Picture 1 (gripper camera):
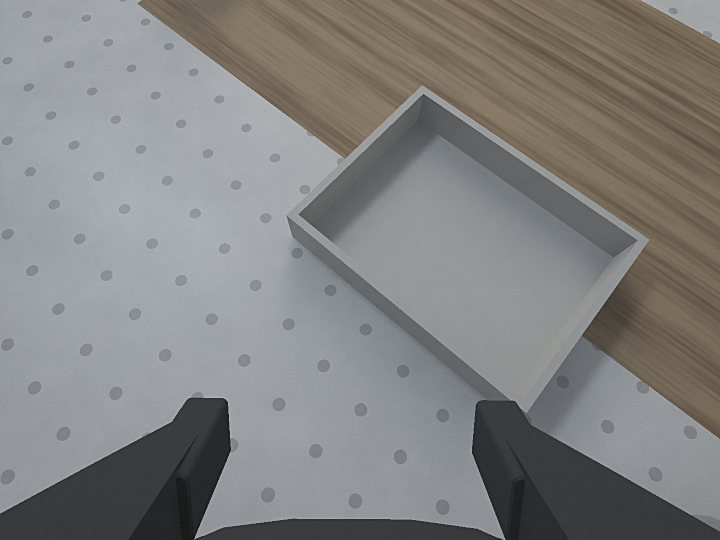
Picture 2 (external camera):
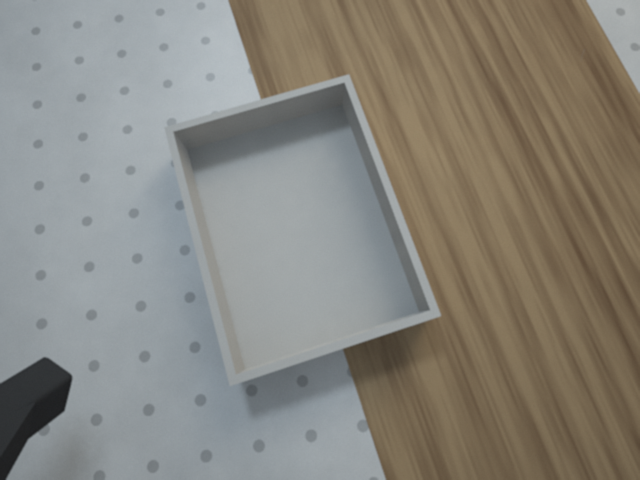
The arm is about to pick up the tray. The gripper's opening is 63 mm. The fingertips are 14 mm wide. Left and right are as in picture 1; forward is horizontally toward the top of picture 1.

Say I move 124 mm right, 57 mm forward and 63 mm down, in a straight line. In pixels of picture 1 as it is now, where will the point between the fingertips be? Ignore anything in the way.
(638, 293)

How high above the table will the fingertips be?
33 mm

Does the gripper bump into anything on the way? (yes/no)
no

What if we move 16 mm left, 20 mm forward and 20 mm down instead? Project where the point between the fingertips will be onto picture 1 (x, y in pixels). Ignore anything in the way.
(302, 362)

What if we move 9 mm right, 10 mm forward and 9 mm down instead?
(383, 390)
